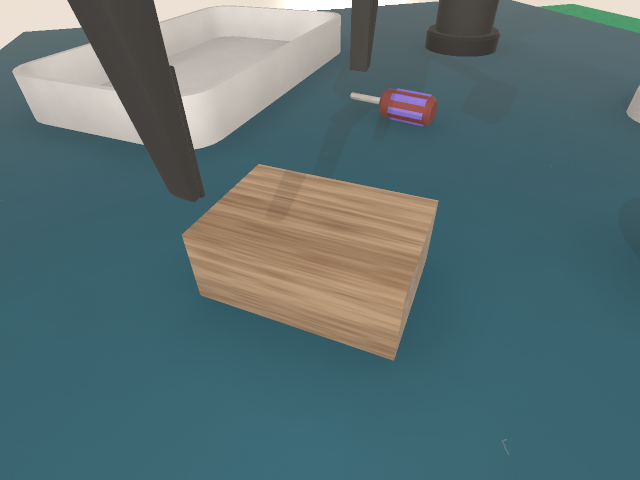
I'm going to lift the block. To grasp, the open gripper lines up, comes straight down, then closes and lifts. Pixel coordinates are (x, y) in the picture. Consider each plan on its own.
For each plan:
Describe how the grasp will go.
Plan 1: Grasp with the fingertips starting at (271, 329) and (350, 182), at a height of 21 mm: It's held firmly, and lifts cleanly.
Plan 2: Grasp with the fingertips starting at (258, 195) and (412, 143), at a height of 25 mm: A finger hits the block on the way in.
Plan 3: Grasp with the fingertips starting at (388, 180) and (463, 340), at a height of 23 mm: It slips out as the fingers close.
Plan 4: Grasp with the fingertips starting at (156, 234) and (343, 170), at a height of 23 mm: It slips out as the fingers close.
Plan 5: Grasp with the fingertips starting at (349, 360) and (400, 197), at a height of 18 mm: It's held firmly, and lifts cleanly.
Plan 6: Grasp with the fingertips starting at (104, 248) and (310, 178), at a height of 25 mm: It slips out as the fingers close.
